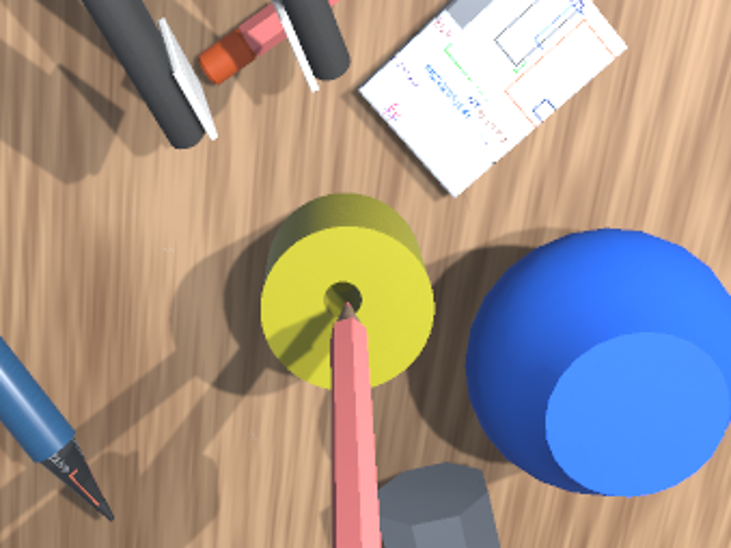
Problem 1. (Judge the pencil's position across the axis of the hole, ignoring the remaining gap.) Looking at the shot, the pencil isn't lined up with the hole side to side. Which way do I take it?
Left
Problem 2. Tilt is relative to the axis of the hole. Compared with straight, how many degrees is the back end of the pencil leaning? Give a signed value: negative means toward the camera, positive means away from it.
+10.0°
